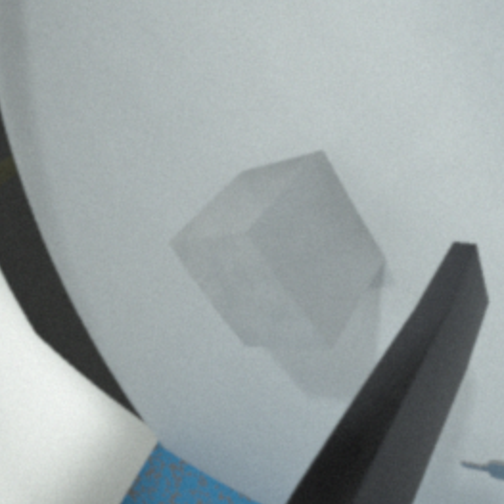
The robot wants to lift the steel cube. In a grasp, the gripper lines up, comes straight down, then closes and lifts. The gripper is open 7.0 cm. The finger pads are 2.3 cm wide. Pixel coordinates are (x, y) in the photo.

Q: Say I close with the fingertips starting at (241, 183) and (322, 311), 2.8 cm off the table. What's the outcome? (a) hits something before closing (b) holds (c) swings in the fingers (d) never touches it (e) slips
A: b
